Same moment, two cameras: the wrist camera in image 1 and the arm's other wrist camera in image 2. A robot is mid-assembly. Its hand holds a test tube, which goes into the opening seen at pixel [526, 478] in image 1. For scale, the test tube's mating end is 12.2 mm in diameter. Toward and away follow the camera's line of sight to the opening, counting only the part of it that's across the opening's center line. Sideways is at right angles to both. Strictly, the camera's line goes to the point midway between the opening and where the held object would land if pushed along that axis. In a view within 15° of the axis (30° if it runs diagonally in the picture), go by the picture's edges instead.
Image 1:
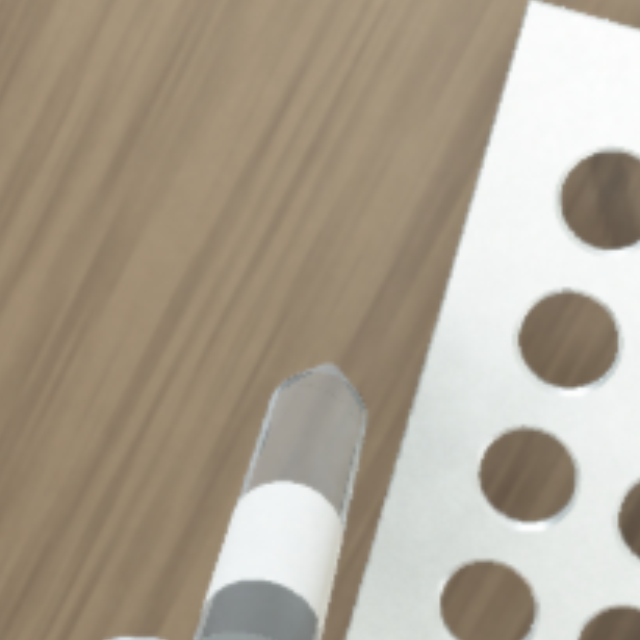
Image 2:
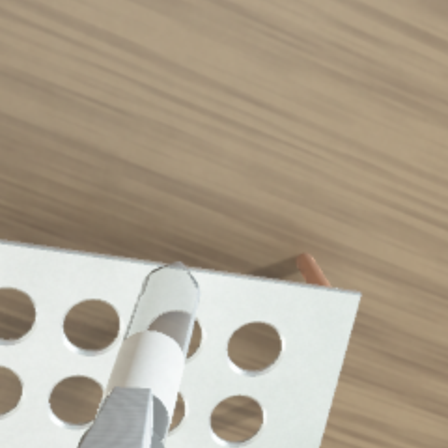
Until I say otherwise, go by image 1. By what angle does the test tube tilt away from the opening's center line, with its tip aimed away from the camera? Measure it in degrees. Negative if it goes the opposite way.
-11
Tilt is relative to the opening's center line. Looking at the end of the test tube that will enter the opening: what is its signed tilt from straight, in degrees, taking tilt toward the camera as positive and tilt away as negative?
11°
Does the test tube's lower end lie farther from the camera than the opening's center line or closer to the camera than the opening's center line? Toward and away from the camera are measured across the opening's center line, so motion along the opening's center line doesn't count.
Closer
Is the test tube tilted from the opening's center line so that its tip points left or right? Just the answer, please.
Left
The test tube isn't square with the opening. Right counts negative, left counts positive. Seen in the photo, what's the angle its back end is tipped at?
-11°
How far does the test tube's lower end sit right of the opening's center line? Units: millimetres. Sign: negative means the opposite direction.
-30
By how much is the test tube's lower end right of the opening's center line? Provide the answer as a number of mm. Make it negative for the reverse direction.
-30
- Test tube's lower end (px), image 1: (328, 373)
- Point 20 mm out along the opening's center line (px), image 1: (510, 520)
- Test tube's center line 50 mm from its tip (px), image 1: (267, 600)
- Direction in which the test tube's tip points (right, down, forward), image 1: [0.12, -0.41, 0.91]
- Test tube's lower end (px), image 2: (178, 267)
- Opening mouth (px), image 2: (91, 327)
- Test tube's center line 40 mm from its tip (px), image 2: (148, 369)
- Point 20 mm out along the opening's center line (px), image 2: (96, 366)
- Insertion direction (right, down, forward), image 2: [-0.14, -0.33, 0.93]
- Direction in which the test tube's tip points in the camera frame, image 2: [0.12, -0.41, 0.91]
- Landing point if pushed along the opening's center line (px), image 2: (165, 228)
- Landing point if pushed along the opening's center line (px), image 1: (363, 336)
